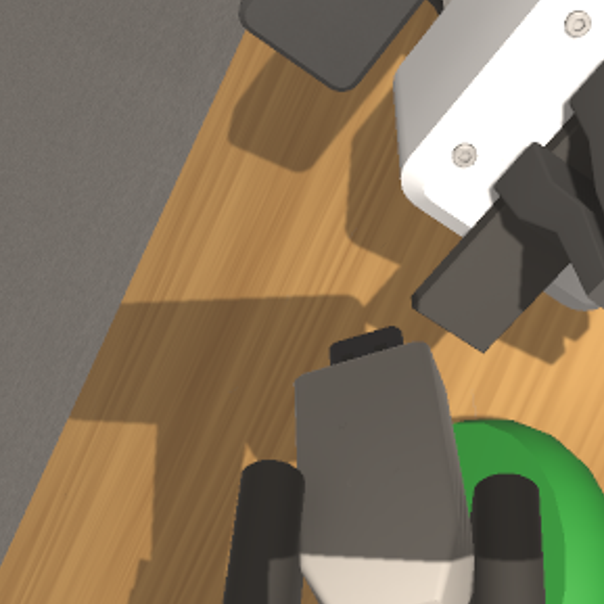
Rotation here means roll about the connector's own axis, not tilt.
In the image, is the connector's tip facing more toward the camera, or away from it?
away
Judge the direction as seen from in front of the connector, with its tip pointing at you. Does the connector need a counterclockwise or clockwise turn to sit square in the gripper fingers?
counterclockwise
